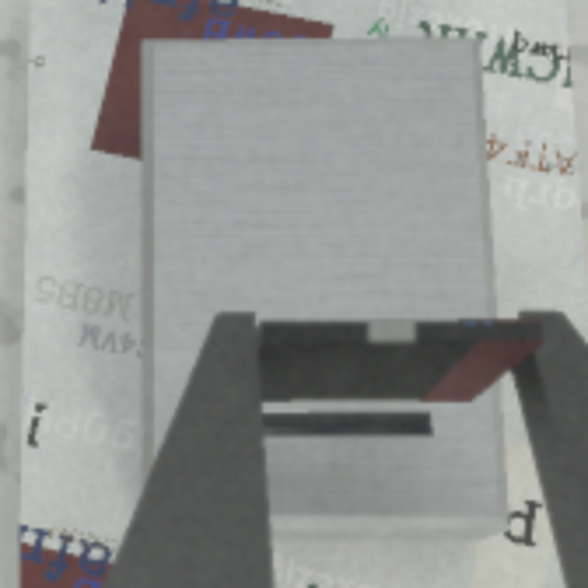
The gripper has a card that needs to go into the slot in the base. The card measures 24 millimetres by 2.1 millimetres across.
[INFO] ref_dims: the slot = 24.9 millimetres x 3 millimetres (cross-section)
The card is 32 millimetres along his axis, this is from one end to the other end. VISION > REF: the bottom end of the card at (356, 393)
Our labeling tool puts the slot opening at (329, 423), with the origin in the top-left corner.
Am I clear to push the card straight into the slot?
Yes. It's lined up and straight, so push it straight in.
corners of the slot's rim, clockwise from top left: (228, 412), (430, 411), (432, 435), (228, 436)
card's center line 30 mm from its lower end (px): (398, 335)
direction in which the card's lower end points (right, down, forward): [0.03, 0.24, 0.97]
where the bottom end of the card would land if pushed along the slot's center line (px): (332, 425)
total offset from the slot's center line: 0.04 cm
